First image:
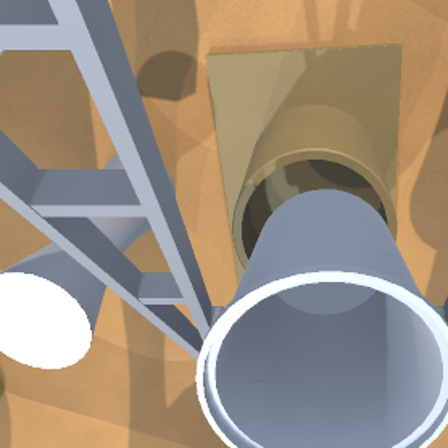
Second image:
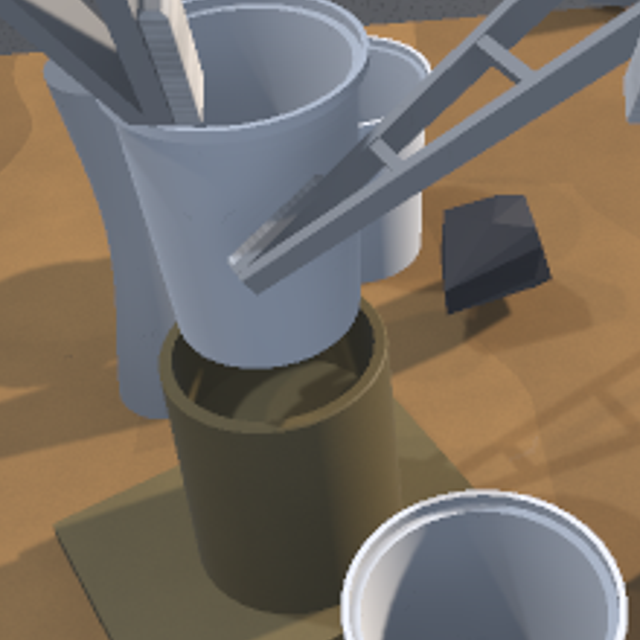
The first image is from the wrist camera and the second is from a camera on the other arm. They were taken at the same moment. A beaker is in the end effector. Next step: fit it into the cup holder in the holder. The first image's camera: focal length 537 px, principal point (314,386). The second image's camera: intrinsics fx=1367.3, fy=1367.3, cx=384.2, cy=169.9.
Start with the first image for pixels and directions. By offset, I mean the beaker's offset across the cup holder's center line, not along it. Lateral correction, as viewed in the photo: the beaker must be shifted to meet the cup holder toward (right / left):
Left
